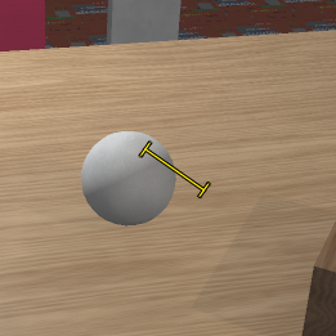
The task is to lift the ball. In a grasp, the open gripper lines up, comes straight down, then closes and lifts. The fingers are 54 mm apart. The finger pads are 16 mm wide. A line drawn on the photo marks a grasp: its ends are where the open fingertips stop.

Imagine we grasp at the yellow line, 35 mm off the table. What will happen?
A finger hits the ball on the way in.
